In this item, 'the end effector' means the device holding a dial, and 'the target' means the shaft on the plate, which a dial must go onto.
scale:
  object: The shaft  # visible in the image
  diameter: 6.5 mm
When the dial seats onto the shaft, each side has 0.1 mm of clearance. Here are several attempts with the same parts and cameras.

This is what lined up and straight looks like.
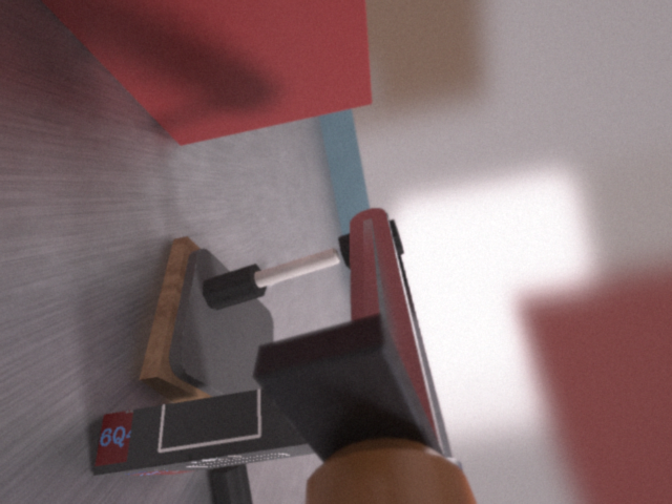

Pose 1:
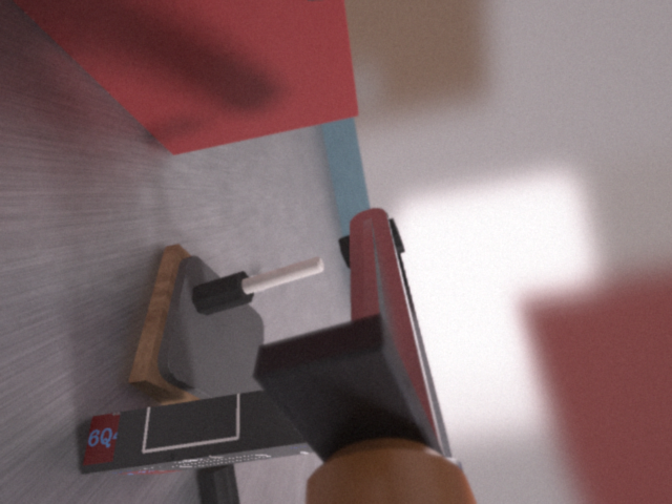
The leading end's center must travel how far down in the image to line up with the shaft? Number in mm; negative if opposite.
0.6

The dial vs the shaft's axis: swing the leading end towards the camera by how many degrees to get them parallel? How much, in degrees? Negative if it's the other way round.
0.1
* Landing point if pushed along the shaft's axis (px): (318, 262)
